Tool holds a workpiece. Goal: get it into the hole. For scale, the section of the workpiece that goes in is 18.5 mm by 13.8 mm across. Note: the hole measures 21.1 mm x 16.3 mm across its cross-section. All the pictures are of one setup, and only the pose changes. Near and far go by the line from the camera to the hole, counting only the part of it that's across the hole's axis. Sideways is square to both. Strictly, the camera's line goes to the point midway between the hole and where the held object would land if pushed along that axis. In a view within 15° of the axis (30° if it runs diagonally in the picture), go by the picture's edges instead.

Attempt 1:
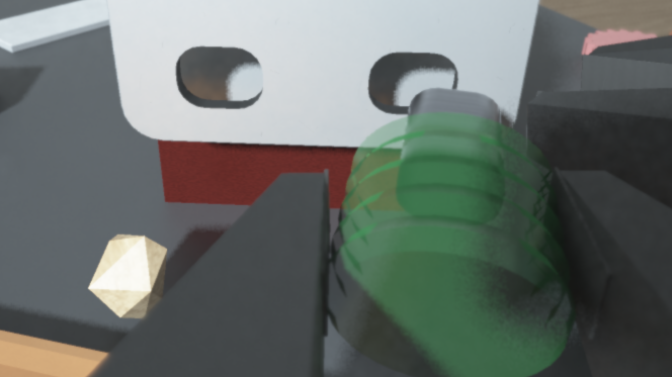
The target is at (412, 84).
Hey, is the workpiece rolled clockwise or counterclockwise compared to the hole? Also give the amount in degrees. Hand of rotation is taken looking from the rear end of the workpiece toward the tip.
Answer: 1 degree clockwise
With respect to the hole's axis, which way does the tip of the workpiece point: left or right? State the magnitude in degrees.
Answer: 12 degrees right
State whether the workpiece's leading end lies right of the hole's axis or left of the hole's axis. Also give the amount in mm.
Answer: 6 mm right
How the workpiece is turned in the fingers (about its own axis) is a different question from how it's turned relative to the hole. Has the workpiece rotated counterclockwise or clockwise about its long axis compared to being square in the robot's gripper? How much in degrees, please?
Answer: 3 degrees clockwise
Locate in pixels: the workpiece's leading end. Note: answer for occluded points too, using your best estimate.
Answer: (453, 116)

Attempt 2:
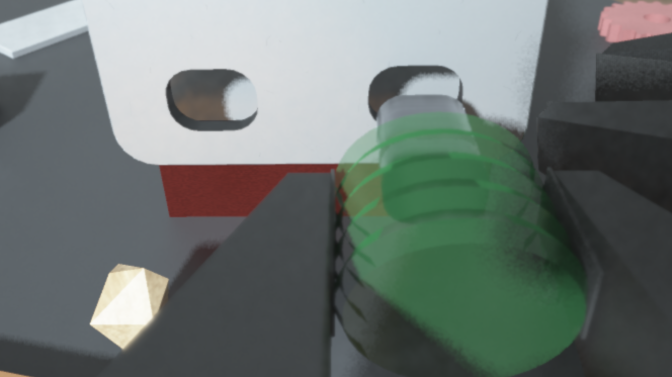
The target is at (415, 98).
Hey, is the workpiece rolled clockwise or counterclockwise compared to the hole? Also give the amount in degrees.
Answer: 0 degrees
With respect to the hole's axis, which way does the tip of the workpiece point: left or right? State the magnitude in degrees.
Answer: 0 degrees
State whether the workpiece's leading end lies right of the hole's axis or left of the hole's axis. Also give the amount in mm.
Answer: 0 mm
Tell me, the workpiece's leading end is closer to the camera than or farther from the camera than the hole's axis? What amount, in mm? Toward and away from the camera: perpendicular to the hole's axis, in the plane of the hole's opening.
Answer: 0 mm
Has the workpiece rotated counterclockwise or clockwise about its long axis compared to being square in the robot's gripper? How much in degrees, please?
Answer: 0 degrees
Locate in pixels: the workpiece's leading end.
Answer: (420, 121)

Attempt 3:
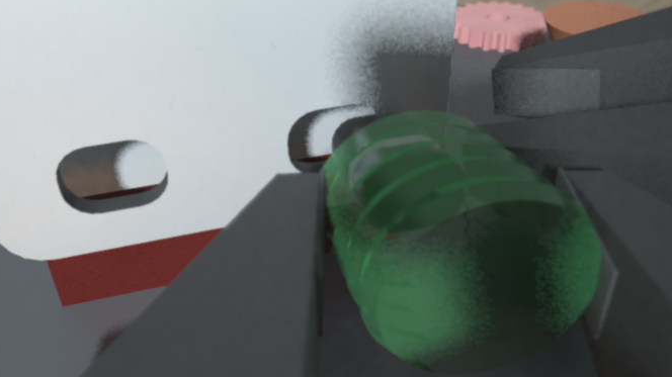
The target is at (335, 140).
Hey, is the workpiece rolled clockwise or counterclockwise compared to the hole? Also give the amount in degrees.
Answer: 1 degree clockwise
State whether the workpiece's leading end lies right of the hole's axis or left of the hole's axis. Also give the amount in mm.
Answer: 6 mm right
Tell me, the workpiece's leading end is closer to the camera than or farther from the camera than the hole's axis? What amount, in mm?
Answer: 4 mm farther
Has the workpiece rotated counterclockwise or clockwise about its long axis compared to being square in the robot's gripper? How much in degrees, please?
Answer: 2 degrees counterclockwise
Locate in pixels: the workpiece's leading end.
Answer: (372, 142)

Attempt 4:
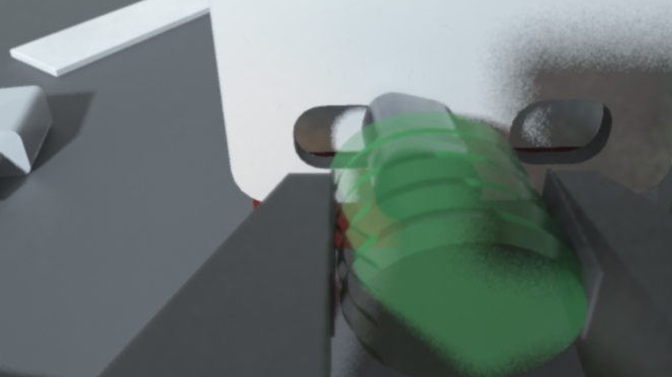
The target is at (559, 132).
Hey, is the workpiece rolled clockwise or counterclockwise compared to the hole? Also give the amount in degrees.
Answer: 16 degrees clockwise
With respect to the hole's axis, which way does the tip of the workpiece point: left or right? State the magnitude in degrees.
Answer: 3 degrees left
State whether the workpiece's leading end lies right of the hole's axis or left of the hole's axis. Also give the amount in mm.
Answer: 28 mm left
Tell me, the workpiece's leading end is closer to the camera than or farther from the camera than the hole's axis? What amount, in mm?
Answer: 17 mm closer
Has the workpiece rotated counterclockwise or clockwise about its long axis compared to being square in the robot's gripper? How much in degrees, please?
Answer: 16 degrees clockwise
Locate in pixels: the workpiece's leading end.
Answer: (405, 122)

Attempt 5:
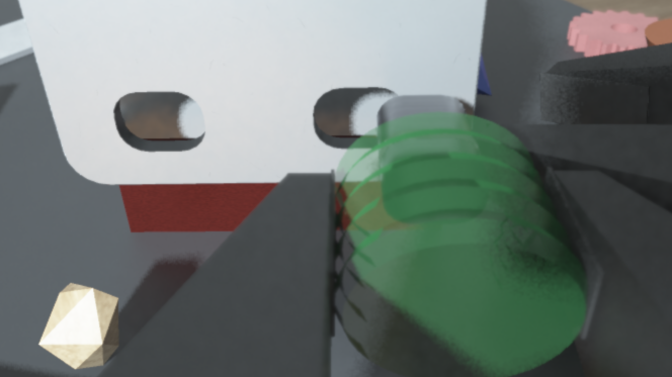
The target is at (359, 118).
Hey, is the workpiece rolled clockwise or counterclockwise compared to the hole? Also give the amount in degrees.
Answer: 0 degrees
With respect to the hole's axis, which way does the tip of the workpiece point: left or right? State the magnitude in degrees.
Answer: 1 degree right
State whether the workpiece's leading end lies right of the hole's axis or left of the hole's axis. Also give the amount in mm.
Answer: 13 mm right
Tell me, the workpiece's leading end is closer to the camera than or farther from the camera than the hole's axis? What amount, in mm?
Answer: 3 mm closer
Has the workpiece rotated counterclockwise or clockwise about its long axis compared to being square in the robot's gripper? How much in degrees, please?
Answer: 0 degrees
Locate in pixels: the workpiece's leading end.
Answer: (420, 121)

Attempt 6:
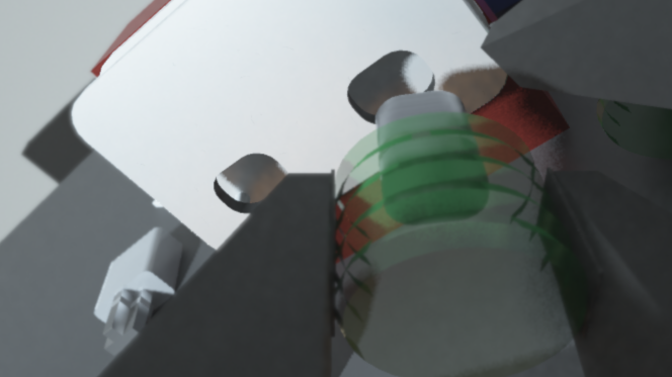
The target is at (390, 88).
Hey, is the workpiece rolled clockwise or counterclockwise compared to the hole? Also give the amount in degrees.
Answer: 30 degrees clockwise
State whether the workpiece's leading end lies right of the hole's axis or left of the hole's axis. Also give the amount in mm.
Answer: 5 mm right
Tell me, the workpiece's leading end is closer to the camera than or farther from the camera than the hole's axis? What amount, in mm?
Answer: 3 mm closer
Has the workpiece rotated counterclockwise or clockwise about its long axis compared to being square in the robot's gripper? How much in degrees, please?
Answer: 8 degrees counterclockwise
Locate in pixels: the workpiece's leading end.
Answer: (420, 119)
